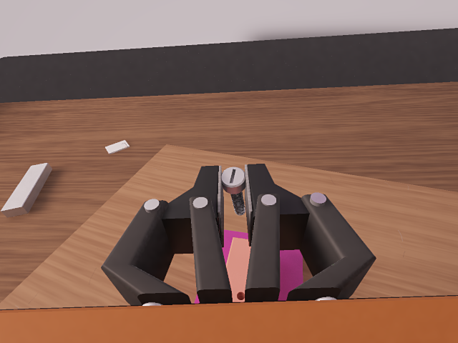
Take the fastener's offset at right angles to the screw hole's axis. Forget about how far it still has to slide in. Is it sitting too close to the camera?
No
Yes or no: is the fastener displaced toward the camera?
No
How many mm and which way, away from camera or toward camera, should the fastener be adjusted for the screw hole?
2 mm toward the camera.
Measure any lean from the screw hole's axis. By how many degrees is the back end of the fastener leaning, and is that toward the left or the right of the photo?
5°, toward the left.
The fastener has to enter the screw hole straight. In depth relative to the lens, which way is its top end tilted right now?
Toward the lens
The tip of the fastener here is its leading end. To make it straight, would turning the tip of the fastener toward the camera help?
Yes
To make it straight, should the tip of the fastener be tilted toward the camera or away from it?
The tip should be tilted 13° toward the camera.
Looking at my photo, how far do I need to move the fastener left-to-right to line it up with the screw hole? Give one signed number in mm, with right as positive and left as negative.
-3 mm
